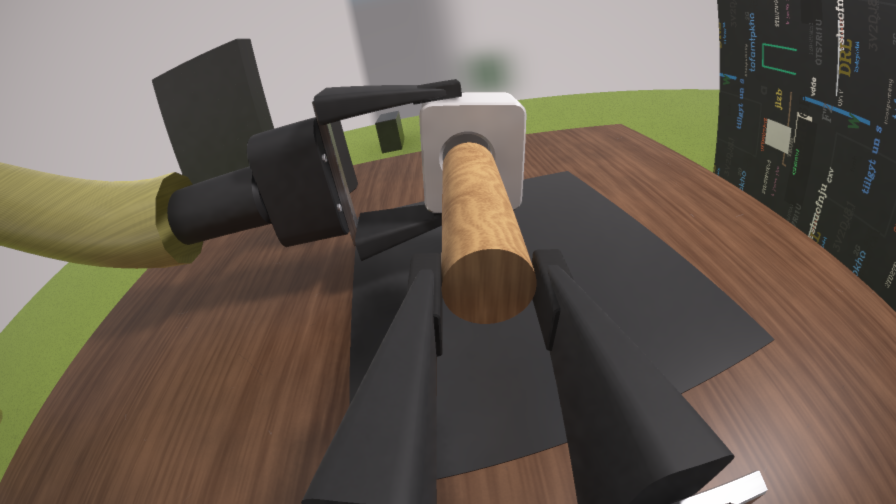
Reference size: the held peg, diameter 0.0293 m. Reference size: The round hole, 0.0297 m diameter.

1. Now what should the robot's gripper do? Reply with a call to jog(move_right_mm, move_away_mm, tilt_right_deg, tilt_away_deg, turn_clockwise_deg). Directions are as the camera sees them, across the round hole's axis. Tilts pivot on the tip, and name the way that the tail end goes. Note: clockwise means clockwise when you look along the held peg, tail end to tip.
jog(0.1, 0.1, 0, 0, 0)
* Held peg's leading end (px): (468, 167)
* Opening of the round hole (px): (467, 158)
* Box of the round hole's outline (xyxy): [442, 134, 492, 181]
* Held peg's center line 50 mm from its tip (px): (475, 207)
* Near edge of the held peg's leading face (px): (464, 143)
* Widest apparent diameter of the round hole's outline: 50 px
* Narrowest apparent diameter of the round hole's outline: 46 px
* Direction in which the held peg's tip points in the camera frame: [-0.01, -0.54, 0.84]
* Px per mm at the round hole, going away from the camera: 1.6
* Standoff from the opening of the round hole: 16.1 mm
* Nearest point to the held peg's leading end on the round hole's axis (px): (469, 168)
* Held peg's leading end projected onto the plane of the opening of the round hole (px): (467, 158)
